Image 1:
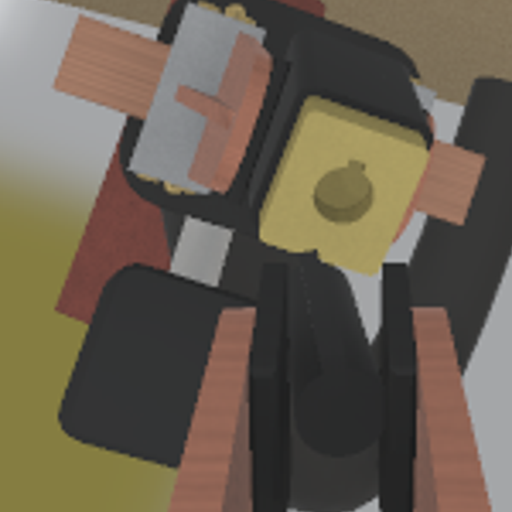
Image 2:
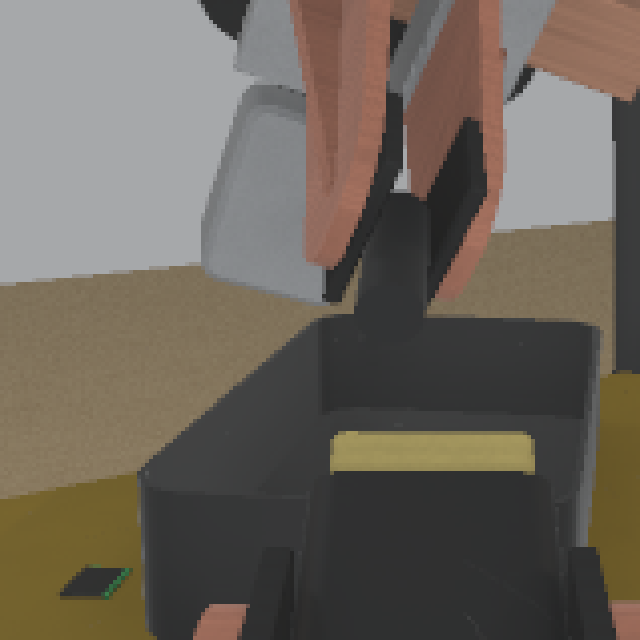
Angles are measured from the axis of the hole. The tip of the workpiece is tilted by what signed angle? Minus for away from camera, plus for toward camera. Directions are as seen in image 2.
+8°

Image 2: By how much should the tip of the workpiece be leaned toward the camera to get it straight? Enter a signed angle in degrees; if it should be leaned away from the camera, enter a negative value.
-8°

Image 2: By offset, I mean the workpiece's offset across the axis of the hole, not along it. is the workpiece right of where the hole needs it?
no
